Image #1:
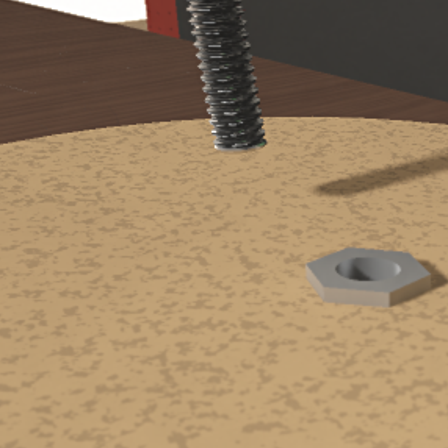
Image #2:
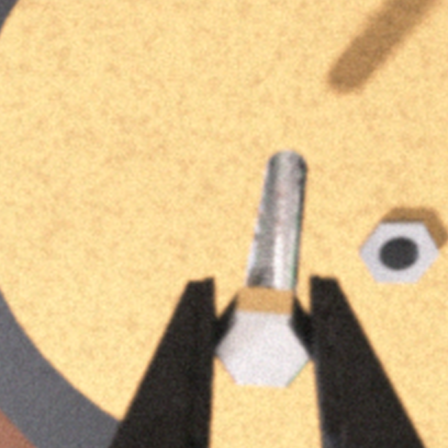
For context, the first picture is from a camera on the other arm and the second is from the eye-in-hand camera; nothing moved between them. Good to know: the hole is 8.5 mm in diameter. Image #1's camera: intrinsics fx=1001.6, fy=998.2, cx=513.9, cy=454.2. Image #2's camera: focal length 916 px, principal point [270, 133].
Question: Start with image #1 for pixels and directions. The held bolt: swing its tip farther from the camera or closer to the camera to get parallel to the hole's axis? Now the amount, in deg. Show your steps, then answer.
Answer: If it were straight, the held bolt would be seen about 75° from end-on
It's seen about 77° from end-on
Its rear end leans 77 - 75 = 2° farther from the camera, so its tip points closer to the camera
Answer: 2° farther

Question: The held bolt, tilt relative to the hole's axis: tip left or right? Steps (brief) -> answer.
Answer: Tip at [241, 147]
10 mm back along its center line: [228, 77]
If it were straight, that would be at [235, 77]
The difference has a component of 7.0 px left
At about 7.16 px/mm, that's 7.0 / 7.16 = 1.0 mm
Its rear end leans asin(1.0 / 10) = 6° that way, so its tip points right
Answer: Right

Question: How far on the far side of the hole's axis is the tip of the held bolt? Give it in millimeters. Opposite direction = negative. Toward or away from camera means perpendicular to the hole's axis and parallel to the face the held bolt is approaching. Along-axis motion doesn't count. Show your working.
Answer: Image #1: tip at [241, 147], hole at [367, 268]
Image #2: tip at [287, 166], hole at [399, 253]
Let g be the gap along the axis, d the offset away from image #1's camera, and s the offset to the right in image #1
s ≈ -16.5 mm
In image #1 it looks 17.8 mm out along the axis: 0.93 g + 0.37 d + 0.02 s = 17.8
In image #2 it looks -20.1 mm out along the axis: 0.58 g - 0.81 d + 0.02 s = -20.1
Solving: g = 7.6 mm, d = 29.9 mm
Answer: 29.9

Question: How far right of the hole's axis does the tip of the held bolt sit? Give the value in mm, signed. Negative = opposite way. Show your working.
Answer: Tip at [241, 147], hole at [367, 268]
Gap along the axis ≈ 7.7 mm
Pushed straight in, it lands at [245, 197]
Its miss has a component of 117.5 px left
Scale that way ≈ 7.13 px/mm
Offset = 117.5 / 7.13 = 16.5 mm
Answer: -16.5
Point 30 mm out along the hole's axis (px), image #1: [363, 26]
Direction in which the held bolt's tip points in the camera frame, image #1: [0.04, 0.85, 0.52]
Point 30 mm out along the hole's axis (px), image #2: [424, 351]
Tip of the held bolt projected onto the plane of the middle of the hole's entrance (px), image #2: [285, 147]

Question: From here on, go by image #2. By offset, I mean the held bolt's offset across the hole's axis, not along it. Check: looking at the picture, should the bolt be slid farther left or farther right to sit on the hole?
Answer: Farther right

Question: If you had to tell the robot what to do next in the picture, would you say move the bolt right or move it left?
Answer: I'd say move it right.
